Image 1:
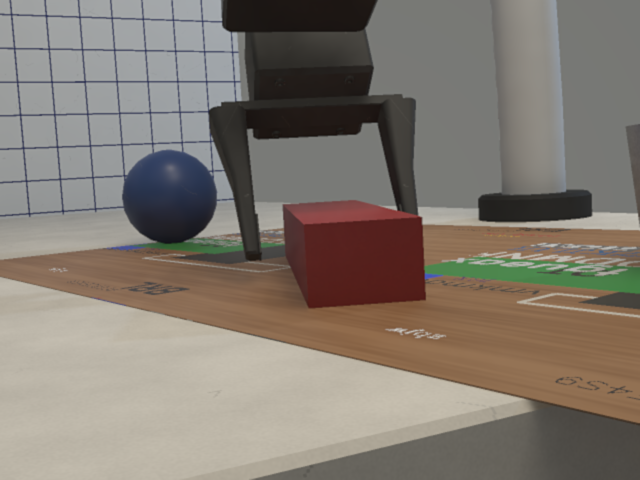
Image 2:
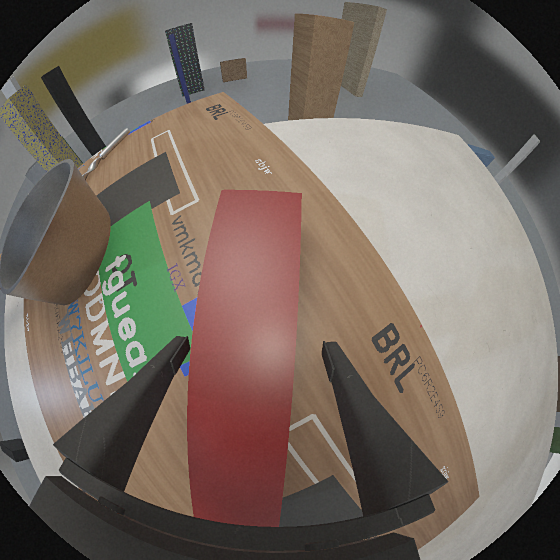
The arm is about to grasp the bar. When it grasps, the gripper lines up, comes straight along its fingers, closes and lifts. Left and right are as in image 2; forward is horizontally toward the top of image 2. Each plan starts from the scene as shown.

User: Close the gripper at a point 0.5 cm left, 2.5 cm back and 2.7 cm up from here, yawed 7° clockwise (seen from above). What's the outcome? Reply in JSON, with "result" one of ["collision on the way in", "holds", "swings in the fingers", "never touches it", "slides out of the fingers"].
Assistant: {"result": "never touches it"}

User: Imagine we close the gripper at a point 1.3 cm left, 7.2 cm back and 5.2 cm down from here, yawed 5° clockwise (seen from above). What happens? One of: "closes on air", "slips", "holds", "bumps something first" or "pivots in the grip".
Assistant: bumps something first

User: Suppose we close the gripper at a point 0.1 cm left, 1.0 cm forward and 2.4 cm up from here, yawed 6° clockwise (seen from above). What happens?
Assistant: The fingers miss it, and close on air.

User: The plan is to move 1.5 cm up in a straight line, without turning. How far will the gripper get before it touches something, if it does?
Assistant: All the way

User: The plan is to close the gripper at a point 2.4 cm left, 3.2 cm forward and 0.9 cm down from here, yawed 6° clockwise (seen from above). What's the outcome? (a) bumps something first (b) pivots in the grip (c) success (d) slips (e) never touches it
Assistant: a

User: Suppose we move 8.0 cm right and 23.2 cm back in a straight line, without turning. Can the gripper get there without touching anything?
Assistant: No.
